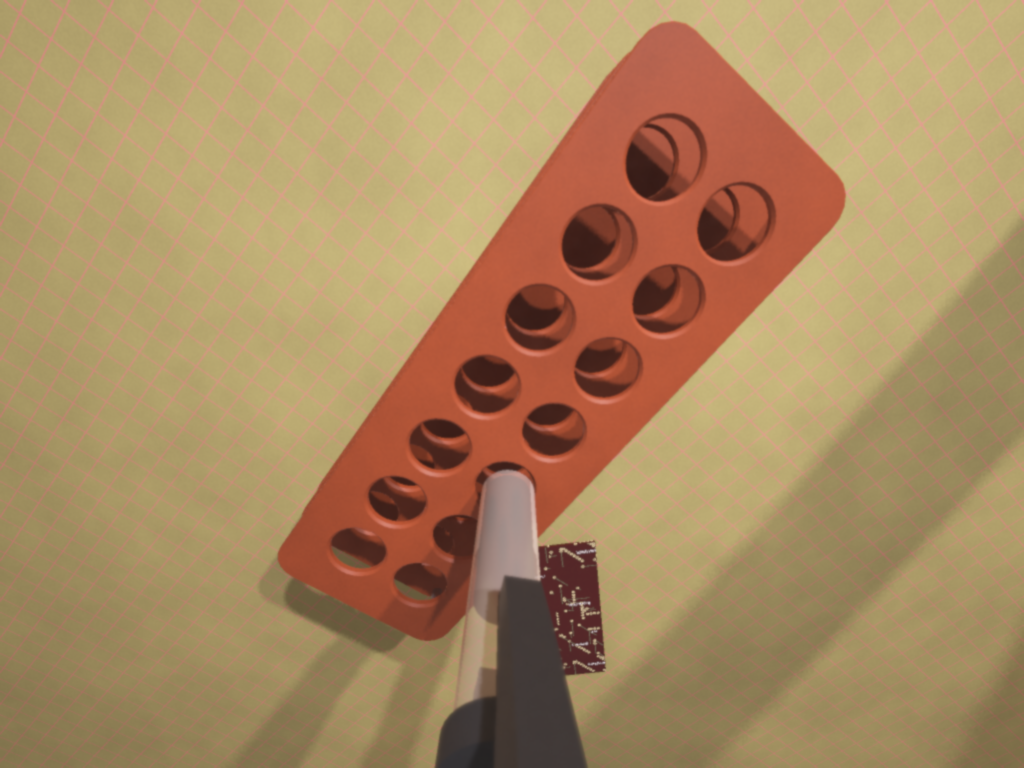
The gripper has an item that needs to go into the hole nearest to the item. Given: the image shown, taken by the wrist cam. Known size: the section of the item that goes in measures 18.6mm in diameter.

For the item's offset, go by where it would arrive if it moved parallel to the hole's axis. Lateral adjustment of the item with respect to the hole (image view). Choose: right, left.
Left
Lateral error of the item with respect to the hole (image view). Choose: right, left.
Right
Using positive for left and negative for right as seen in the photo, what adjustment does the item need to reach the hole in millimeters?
+1.3 mm
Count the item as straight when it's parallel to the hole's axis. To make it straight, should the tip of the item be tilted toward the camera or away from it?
The tip should be tilted 5° toward the camera.
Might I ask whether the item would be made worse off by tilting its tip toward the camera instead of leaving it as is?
No
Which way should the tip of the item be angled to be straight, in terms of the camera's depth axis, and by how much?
Toward the camera, 5°
